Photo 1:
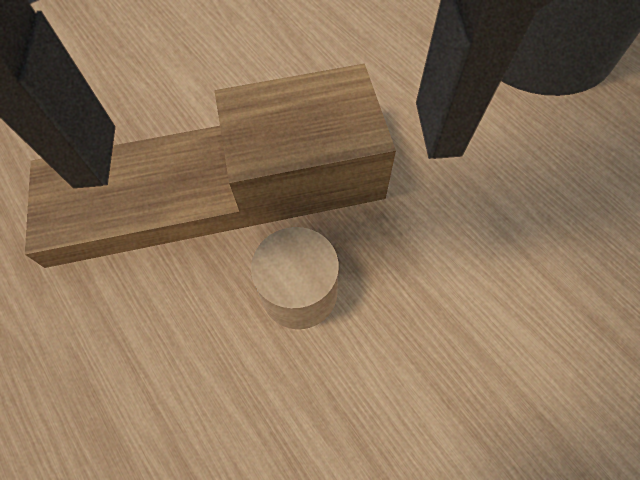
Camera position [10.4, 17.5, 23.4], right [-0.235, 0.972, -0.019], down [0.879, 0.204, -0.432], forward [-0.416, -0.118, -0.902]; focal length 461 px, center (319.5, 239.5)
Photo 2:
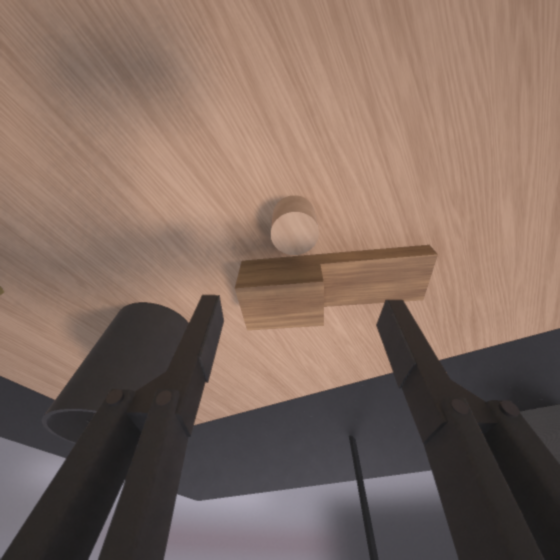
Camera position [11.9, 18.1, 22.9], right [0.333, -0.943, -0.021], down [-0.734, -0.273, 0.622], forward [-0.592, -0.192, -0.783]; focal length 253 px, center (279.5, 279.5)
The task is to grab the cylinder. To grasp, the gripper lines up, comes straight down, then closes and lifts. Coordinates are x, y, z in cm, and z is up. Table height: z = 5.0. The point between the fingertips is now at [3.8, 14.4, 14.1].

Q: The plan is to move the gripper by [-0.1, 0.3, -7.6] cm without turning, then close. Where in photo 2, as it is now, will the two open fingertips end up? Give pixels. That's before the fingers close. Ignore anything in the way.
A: [238, 233] and [345, 235]

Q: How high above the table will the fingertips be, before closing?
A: 1.5 cm

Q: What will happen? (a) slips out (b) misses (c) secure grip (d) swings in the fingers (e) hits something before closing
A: c

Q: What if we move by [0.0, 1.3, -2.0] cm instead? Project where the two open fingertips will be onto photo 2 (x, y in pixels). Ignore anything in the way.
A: [206, 275] and [349, 279]

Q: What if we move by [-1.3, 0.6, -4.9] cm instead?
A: [223, 266] and [340, 269]

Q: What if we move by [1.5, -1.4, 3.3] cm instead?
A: [249, 356] and [463, 362]

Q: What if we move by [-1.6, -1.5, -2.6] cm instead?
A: [249, 301] and [374, 304]
